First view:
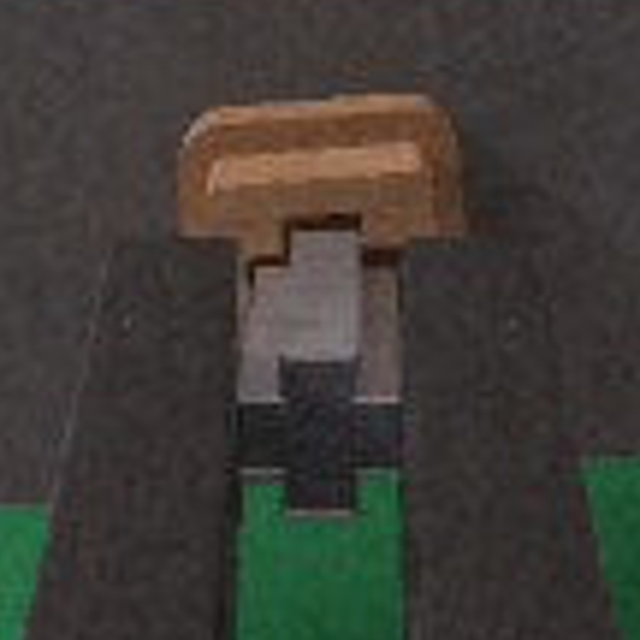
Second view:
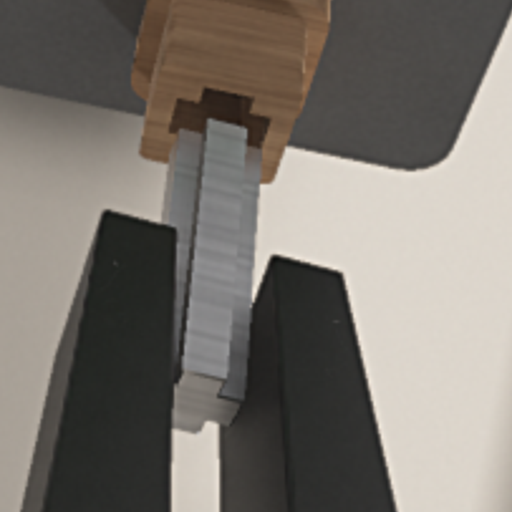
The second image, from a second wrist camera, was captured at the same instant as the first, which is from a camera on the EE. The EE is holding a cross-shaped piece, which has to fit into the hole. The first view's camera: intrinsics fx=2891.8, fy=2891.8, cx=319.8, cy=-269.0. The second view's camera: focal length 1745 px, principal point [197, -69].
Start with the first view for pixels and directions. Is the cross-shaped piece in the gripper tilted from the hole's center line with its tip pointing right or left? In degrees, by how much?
Right, 1°
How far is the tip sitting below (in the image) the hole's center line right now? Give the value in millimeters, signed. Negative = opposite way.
-0.2
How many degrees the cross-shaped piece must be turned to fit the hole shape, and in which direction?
5° counterclockwise
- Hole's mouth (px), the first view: [325, 291]
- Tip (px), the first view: [325, 299]
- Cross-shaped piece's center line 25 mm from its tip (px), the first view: [319, 422]
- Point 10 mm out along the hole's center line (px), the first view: [326, 332]
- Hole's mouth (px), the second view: [219, 125]
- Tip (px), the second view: [215, 150]
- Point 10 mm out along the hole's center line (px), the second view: [209, 207]
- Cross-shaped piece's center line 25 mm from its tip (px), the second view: [193, 379]
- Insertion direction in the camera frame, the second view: [0.10, -0.63, 0.77]
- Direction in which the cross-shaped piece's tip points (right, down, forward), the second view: [0.08, -0.63, 0.77]
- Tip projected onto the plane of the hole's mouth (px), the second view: [218, 126]
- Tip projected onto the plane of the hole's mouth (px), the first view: [325, 287]
